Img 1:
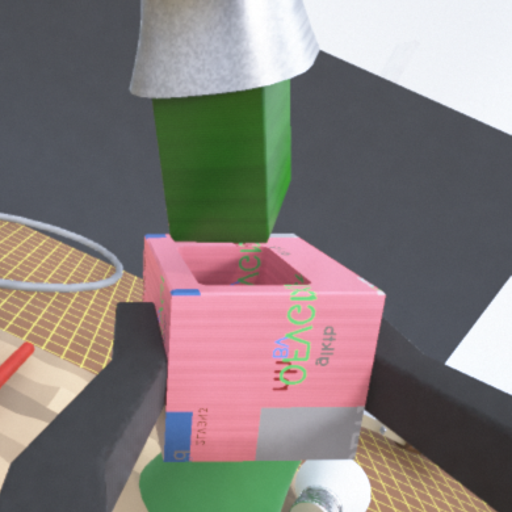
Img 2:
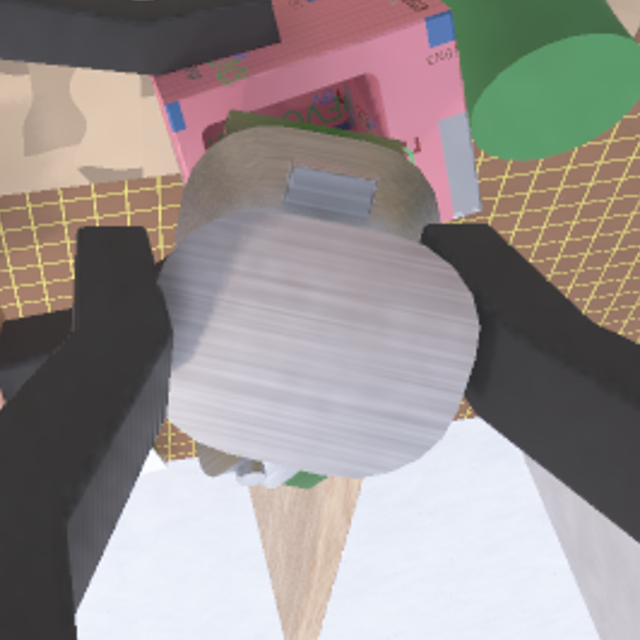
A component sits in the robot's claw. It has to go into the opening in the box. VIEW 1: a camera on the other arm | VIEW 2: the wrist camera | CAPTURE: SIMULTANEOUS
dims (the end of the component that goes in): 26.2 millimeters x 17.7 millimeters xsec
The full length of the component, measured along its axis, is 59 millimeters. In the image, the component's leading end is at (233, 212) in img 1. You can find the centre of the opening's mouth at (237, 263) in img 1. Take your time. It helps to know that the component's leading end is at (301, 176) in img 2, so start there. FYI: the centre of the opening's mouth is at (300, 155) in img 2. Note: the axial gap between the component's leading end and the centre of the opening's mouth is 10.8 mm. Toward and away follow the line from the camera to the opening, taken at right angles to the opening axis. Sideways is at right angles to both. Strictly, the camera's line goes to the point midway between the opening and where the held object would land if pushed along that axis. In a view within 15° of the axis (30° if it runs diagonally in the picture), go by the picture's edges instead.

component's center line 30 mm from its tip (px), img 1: (222, 47)
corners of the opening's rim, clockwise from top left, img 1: (175, 246), (266, 245), (315, 284), (199, 285)
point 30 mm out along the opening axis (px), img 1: (250, 107)
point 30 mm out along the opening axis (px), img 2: (354, 242)
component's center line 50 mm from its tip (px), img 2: (303, 313)
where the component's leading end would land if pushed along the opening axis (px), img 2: (284, 148)
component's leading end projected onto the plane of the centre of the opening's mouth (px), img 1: (229, 266)
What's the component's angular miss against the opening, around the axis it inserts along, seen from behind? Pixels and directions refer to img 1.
26 degrees clockwise
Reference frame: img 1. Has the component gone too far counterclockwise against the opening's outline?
No
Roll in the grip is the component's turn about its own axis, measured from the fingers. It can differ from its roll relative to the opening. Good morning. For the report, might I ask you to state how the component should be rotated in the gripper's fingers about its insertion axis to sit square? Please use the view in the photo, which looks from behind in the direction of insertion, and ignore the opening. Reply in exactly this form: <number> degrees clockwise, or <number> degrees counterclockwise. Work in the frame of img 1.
7 degrees counterclockwise
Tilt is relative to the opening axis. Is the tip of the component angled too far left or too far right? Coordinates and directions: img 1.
Too far right
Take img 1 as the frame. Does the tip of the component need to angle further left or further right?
Further left
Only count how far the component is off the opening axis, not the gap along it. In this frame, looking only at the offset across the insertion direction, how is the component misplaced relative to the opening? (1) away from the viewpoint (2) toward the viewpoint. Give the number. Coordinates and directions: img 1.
2
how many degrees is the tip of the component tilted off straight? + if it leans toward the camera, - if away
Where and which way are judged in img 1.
-15°
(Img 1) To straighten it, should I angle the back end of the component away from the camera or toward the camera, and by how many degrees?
Away from the camera, 15 degrees
